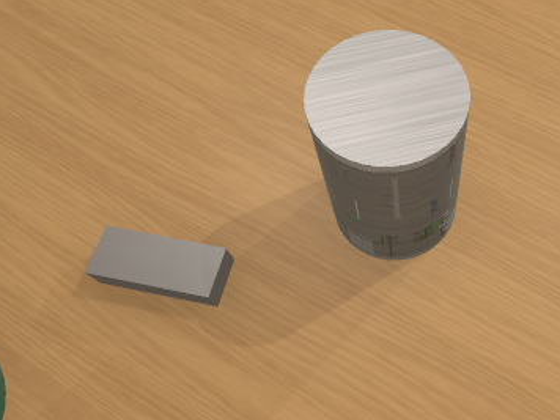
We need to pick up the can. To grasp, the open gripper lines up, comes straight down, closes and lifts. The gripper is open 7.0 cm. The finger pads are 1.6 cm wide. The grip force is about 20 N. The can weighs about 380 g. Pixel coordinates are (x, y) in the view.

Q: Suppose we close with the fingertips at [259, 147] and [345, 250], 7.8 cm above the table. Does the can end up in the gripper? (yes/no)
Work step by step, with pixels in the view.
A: Way in: clear.
Between the pads: nothing. They close 0.9 cm to the side of it.
Answer: no
